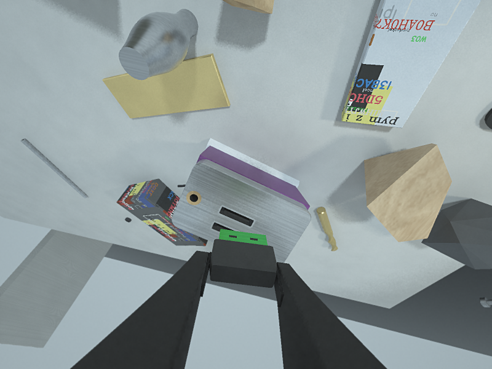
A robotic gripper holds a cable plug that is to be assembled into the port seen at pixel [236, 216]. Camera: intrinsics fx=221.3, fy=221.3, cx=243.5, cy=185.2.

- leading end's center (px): (242, 235)
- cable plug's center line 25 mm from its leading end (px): (243, 269)
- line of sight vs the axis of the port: 26°
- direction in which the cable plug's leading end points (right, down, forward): [-0.02, -0.34, 0.94]
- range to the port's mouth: 15.6 cm
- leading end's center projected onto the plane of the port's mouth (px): (242, 206)
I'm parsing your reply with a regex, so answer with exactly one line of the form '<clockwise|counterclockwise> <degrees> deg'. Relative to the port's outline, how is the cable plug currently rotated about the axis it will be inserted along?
counterclockwise 17 deg
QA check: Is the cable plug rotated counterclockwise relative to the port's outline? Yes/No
Yes
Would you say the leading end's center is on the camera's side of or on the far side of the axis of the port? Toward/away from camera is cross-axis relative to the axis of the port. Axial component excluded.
camera's side
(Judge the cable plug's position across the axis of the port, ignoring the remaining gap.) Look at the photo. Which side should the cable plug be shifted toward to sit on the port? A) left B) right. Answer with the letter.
A
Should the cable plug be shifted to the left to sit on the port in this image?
Yes
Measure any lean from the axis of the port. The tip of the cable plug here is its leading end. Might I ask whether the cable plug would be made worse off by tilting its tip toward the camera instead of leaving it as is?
Yes
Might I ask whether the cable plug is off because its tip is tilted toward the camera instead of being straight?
Yes
